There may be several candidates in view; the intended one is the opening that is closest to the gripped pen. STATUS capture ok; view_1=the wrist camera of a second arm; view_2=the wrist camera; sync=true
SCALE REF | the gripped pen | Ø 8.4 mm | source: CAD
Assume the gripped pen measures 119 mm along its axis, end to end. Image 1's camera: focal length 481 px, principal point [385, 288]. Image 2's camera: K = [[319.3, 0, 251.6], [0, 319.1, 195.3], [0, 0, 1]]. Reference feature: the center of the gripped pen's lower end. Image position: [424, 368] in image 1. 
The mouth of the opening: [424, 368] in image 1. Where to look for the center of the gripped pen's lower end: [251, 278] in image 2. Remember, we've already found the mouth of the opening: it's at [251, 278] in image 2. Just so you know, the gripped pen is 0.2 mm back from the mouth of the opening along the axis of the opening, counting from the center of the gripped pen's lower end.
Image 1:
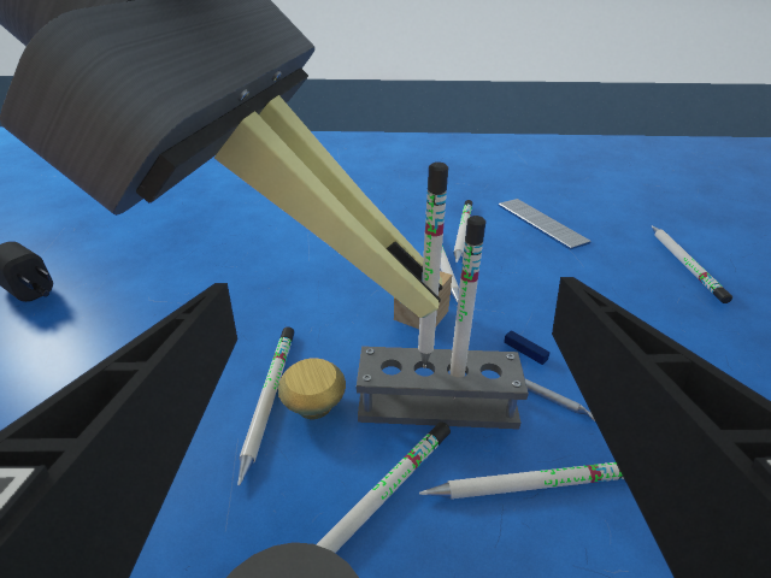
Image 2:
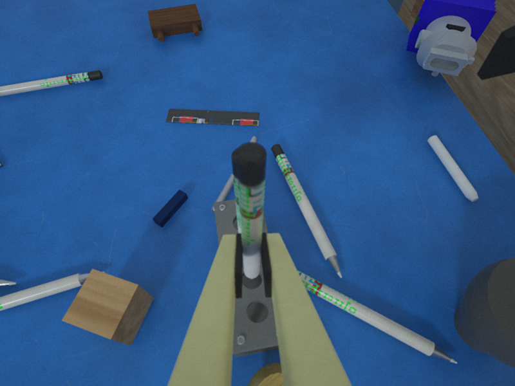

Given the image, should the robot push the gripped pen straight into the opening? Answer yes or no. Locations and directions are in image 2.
Yes. It's lined up and straight, so slide it straight in.

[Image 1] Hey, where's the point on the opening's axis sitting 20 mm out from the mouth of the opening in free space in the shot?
[426, 341]

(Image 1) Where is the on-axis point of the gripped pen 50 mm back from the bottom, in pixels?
[429, 296]

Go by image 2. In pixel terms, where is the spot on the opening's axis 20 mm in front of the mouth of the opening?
[251, 268]

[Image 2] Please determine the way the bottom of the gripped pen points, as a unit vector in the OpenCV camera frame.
[0.00, 0.51, 0.86]

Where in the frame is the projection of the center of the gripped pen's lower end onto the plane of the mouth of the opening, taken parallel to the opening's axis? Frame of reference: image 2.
[251, 278]

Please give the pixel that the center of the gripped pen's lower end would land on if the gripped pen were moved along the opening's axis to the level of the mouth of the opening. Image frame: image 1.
[424, 368]
